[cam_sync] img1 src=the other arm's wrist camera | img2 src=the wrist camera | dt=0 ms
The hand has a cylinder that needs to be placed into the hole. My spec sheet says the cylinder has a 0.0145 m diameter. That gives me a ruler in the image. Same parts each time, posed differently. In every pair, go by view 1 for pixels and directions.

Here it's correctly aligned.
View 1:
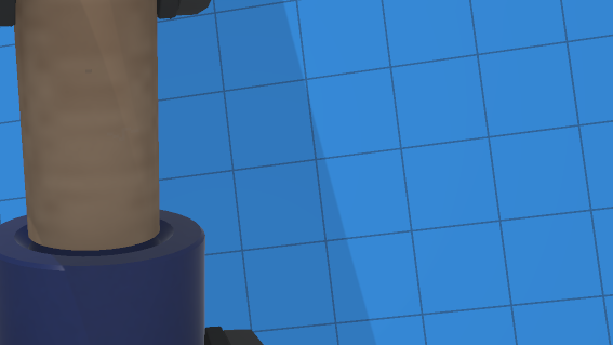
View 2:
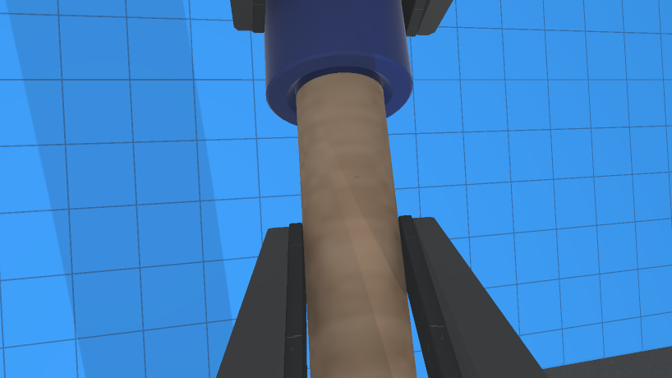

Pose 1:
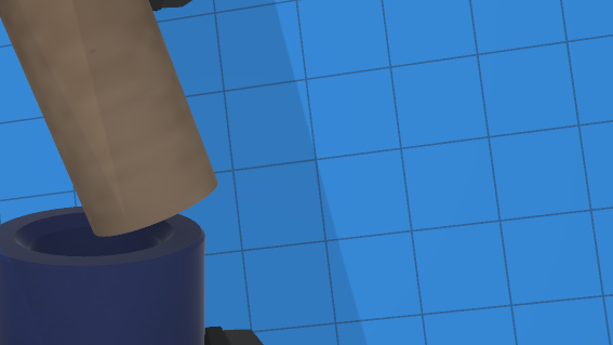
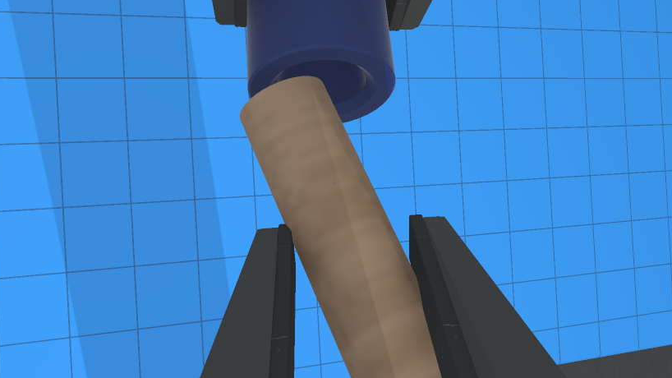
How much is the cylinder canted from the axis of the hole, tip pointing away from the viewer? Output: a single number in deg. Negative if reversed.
-2

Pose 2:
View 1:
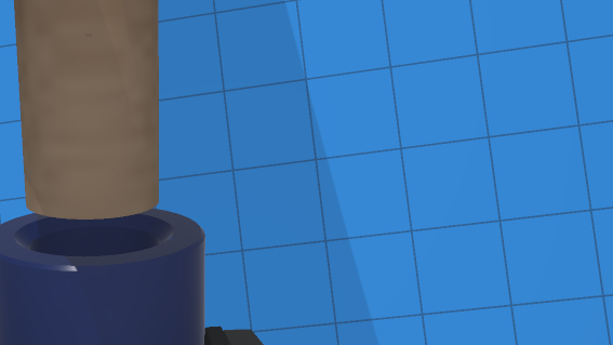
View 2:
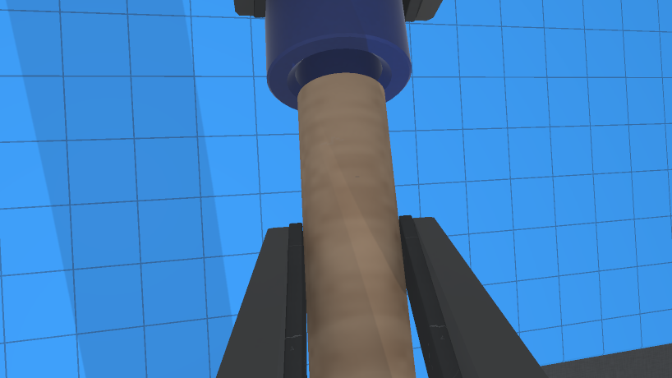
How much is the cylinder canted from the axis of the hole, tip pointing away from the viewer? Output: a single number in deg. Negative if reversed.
0

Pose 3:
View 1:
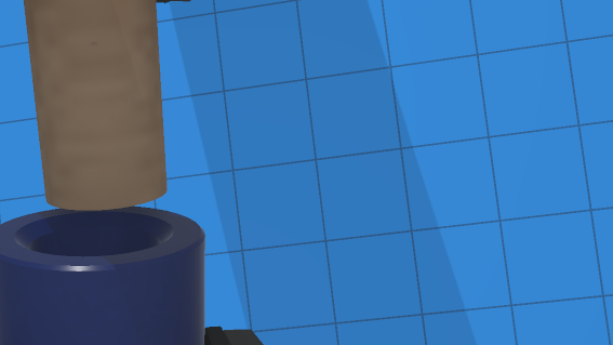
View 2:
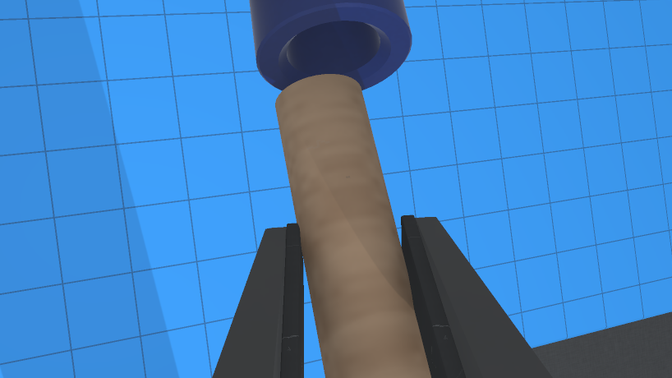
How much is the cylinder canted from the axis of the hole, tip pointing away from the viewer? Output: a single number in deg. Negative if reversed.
1

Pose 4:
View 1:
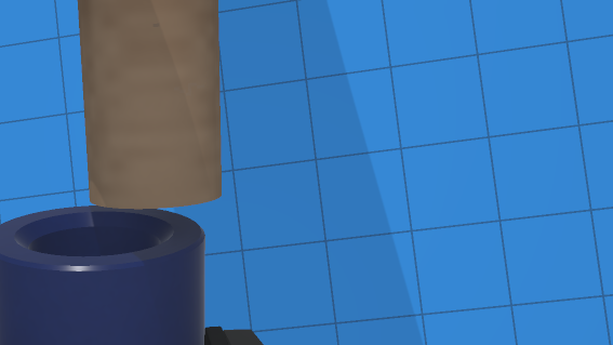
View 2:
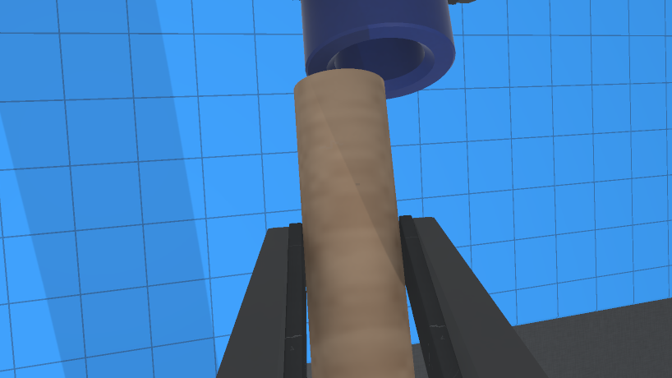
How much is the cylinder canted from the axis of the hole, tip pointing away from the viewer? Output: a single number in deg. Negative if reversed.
-5

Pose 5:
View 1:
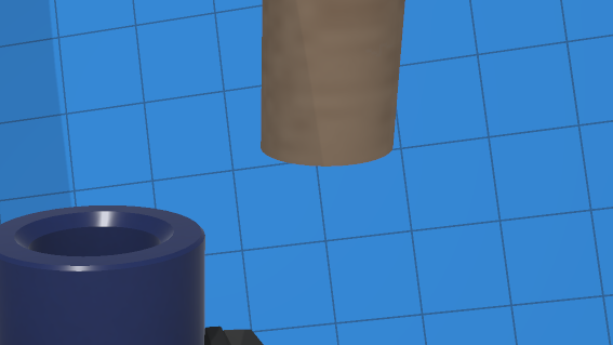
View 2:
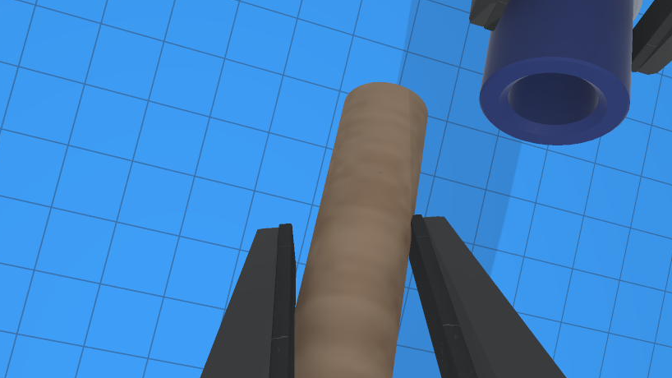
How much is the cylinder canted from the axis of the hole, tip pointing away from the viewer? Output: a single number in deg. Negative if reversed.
7
